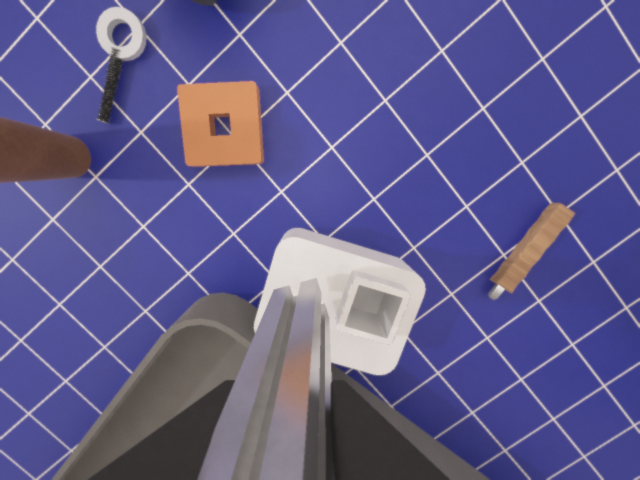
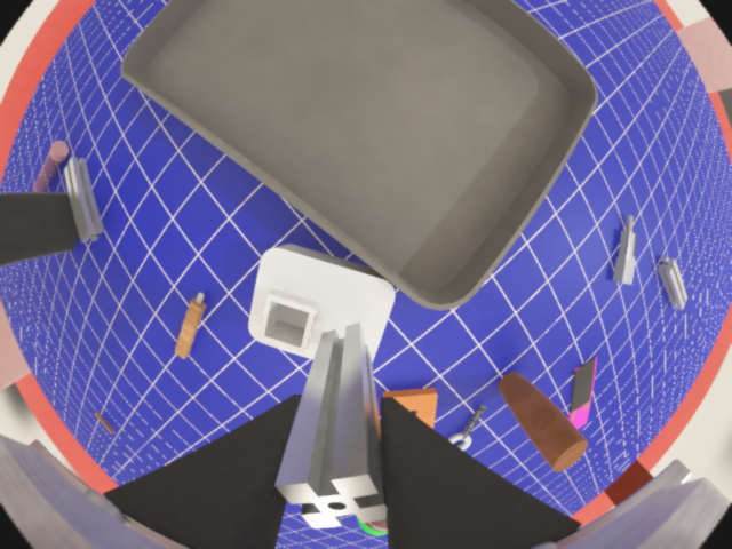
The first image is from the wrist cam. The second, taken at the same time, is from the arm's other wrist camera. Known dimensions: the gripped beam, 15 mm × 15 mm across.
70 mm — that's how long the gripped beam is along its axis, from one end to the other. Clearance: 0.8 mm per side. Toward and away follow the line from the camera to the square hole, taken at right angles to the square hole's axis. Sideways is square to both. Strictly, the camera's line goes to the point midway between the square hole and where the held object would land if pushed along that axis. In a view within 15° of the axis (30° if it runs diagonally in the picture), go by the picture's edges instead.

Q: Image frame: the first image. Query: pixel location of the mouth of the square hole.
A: [373, 312]

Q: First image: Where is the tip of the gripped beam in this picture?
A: [301, 303]

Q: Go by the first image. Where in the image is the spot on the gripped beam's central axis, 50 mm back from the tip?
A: [280, 431]

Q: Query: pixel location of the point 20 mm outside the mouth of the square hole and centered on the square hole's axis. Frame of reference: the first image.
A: [386, 341]

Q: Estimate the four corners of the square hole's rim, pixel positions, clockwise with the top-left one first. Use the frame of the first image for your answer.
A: [358, 284], [403, 297], [387, 338], [344, 326]

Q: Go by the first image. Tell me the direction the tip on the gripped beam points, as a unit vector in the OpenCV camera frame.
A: [0.04, -0.21, 0.98]

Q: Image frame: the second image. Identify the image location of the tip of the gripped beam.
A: [347, 344]

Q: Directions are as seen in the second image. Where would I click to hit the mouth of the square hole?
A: [285, 324]

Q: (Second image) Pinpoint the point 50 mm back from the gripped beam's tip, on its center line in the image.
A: [341, 433]

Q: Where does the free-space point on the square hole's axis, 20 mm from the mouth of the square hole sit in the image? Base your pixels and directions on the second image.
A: [270, 345]

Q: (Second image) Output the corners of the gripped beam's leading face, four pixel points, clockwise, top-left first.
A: [322, 332], [359, 322], [371, 356], [335, 366]

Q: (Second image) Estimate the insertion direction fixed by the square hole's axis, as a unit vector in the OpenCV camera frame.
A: [-0.01, -0.18, 0.98]

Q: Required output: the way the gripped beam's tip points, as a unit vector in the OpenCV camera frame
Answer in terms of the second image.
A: [-0.04, -0.15, 0.99]

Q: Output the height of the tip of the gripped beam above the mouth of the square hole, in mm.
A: 5.8 mm

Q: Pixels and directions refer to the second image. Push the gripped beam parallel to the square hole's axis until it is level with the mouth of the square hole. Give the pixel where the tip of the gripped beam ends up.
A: [347, 338]

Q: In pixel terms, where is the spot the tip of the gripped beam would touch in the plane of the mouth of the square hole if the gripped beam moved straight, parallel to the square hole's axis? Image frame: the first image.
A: [302, 297]

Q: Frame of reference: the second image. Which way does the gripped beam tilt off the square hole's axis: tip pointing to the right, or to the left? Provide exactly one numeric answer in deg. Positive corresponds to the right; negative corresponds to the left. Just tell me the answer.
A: -0.5

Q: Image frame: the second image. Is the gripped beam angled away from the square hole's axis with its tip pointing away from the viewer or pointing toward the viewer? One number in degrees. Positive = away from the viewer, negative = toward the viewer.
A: +2.4

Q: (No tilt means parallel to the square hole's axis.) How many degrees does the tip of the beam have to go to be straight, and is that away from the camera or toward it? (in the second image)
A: 2.4°, toward the camera

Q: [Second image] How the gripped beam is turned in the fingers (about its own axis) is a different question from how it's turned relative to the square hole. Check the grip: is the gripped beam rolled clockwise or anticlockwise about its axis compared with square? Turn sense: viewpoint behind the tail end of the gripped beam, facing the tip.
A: Anticlockwise

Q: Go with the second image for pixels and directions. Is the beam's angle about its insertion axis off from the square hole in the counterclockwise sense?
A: Yes.

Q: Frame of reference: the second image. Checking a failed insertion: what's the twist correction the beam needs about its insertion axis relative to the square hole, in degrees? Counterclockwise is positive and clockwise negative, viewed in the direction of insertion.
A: -33.9°

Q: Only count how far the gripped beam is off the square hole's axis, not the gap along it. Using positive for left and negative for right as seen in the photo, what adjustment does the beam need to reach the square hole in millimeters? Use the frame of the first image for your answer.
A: -24.0 mm

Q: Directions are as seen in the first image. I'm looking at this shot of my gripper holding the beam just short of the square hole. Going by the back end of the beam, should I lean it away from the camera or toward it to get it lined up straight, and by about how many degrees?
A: Toward the camera, 1.7°
